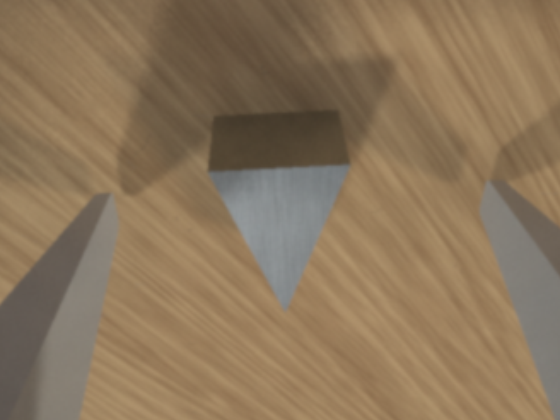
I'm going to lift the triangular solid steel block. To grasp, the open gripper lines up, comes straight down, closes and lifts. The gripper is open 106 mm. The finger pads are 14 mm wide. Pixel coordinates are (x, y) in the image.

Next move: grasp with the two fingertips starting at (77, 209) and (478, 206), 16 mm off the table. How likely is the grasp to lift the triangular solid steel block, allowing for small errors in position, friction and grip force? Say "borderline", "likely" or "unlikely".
likely
